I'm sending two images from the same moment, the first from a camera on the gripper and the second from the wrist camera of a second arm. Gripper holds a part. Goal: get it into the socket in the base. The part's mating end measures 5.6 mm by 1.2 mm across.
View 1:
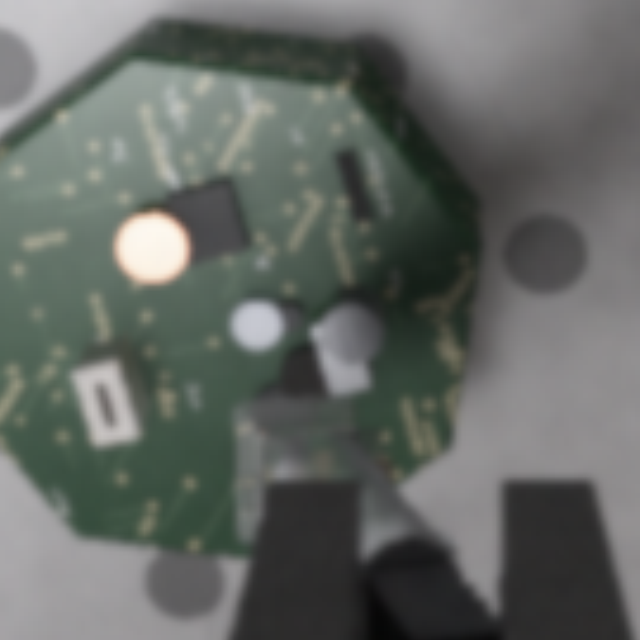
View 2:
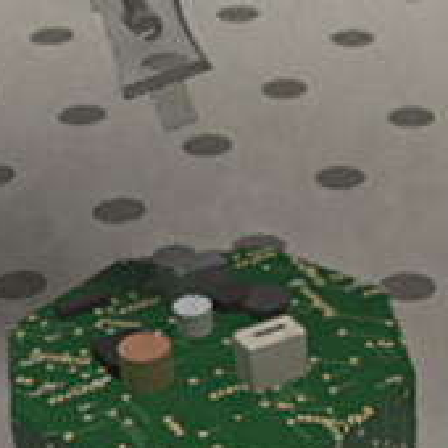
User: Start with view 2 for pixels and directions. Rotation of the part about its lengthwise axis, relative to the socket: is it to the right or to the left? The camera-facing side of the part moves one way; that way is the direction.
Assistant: Left
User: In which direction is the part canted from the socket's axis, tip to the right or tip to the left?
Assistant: Right
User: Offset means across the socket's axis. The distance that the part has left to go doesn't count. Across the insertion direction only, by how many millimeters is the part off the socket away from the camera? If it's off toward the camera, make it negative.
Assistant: +21 mm
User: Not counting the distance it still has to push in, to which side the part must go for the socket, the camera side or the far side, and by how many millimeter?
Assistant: To the camera side, 21 mm.
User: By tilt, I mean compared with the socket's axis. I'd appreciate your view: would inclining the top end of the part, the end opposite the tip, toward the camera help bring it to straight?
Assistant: Yes
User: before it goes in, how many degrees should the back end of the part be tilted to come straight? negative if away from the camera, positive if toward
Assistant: +12°
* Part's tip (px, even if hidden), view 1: x=283, y=450
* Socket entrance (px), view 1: x=105, y=405
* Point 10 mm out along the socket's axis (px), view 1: x=89, y=443
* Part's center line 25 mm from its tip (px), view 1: x=330, y=515
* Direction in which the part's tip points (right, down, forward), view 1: [-0.25, 0.02, 0.97]
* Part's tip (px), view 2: x=181, y=125
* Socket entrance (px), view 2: x=269, y=330
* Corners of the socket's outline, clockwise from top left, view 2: x=250, y=334, x=283, y=323, x=287, y=327, x=254, y=338
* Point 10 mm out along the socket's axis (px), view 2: x=264, y=272
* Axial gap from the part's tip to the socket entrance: 24 mm
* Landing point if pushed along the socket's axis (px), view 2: x=197, y=265
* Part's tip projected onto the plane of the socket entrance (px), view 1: x=300, y=358
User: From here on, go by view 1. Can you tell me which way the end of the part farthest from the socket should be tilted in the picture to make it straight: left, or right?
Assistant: Left
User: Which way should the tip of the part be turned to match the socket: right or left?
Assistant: Right
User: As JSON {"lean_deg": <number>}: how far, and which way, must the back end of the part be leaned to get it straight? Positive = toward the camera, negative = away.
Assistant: {"lean_deg": -16}
